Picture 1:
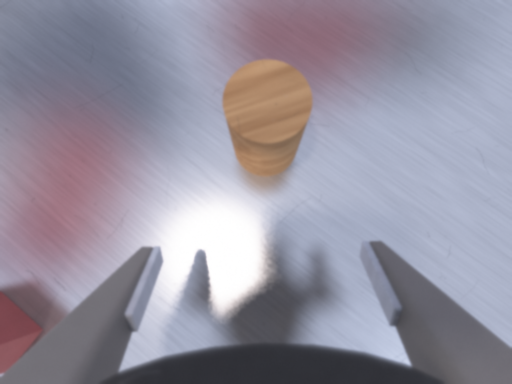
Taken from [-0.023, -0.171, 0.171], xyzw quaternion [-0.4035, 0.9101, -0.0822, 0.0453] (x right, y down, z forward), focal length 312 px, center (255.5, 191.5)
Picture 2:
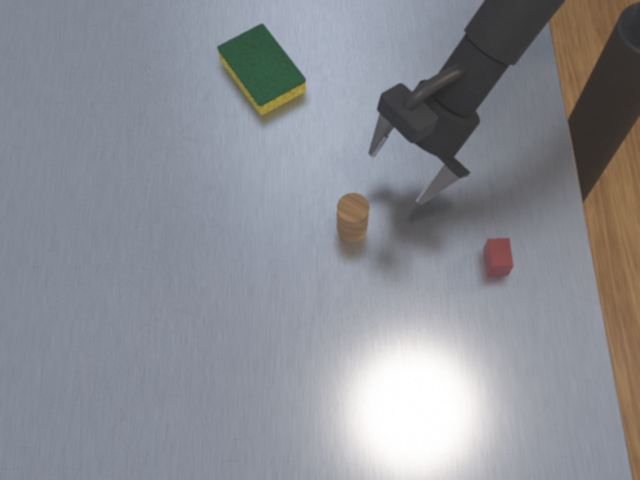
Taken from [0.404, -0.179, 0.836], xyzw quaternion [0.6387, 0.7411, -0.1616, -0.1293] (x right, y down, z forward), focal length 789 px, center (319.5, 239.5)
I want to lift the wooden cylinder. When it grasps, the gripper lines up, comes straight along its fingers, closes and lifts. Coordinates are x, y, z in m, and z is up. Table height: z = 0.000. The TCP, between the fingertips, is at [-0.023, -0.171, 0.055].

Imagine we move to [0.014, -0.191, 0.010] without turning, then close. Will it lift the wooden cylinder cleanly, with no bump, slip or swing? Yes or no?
No
